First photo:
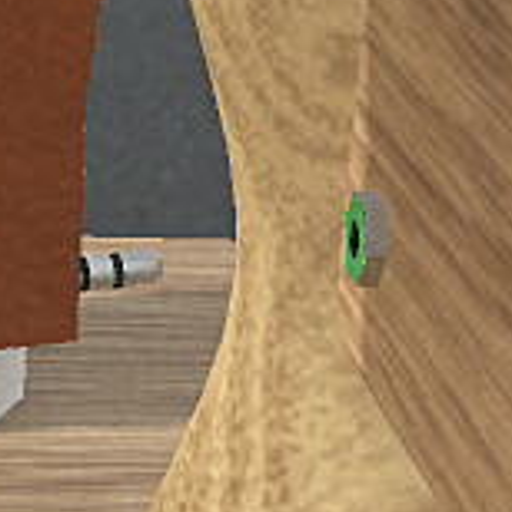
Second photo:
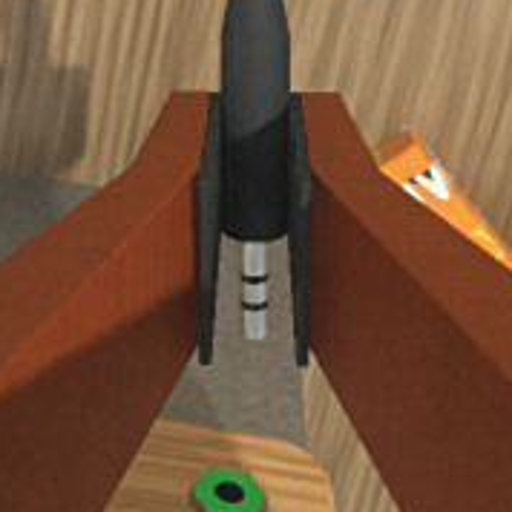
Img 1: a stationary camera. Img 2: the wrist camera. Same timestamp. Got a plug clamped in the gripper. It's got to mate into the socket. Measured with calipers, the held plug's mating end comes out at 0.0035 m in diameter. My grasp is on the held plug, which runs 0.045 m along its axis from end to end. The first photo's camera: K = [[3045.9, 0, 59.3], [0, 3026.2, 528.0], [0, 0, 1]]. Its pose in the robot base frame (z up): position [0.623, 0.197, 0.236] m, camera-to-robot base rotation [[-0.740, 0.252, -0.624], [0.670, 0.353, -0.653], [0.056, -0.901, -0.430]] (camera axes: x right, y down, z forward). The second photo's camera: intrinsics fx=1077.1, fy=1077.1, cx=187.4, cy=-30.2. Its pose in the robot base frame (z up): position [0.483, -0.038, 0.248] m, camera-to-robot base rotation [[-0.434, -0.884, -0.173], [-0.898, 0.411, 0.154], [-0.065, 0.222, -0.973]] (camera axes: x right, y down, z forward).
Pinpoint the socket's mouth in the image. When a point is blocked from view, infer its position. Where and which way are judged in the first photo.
(354, 239)
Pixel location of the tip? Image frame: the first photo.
(158, 266)
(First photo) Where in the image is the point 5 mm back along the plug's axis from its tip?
(111, 271)
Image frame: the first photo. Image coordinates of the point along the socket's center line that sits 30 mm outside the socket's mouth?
(62, 238)
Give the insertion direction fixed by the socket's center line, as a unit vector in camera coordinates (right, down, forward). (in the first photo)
[0.99, -0.01, 0.16]
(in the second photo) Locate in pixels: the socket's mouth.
(229, 492)
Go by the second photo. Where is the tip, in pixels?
(253, 336)
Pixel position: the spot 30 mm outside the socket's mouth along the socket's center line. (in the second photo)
(266, 275)
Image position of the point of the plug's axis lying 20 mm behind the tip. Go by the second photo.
(254, 181)
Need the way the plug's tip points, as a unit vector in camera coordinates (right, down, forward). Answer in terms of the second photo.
[0.01, 0.98, 0.18]
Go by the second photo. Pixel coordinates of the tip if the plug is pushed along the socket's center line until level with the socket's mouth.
(229, 476)
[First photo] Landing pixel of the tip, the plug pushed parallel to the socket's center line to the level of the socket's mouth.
(351, 266)
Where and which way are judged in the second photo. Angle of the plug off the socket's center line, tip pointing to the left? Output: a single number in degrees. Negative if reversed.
-9
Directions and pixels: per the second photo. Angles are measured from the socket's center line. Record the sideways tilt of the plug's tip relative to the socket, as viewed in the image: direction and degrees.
Right, 9°
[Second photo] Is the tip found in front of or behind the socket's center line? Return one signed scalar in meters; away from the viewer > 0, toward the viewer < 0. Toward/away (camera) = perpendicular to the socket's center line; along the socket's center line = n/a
0.0029
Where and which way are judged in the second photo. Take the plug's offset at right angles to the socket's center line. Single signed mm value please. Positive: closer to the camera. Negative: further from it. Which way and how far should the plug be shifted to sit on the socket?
2.9
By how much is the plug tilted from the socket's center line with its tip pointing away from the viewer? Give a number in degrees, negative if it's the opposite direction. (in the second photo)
-2
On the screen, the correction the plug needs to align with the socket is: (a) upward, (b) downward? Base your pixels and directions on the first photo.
(a) upward
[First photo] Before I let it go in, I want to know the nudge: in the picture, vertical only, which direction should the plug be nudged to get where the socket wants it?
Up
